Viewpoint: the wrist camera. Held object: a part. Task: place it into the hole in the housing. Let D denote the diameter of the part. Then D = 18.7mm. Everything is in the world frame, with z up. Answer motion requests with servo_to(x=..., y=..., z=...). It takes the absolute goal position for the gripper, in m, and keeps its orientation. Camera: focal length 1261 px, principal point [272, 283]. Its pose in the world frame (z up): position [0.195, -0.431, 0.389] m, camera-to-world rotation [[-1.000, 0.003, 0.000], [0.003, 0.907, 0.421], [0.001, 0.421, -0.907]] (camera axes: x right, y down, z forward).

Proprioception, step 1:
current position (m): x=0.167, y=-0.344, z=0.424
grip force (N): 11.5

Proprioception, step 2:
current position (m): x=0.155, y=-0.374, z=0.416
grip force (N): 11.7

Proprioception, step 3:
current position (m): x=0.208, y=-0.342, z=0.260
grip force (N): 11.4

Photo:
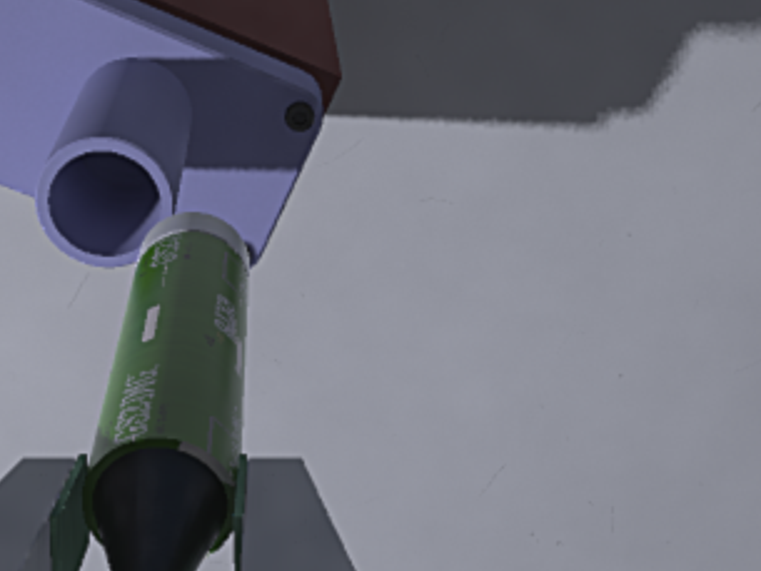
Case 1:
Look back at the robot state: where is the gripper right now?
x=0.208, y=-0.342, z=0.260

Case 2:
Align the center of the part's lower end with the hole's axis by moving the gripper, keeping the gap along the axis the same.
servo_to(x=0.223, y=-0.350, z=0.260)

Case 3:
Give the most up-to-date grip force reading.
11.4 N

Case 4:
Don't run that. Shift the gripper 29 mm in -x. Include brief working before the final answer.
Now at x=0.208, y=-0.342, z=0.260
Move by x=-0.029, y=0.000, z=0.000
x: 0.208 - 0.029 = 0.179
y: -0.342 + 0.000 = -0.342
z: 0.260 + 0.000 = 0.260
Final answer: servo_to(x=0.179, y=-0.342, z=0.260)

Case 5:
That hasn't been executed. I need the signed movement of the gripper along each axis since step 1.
x=0.041, y=0.002, z=-0.164
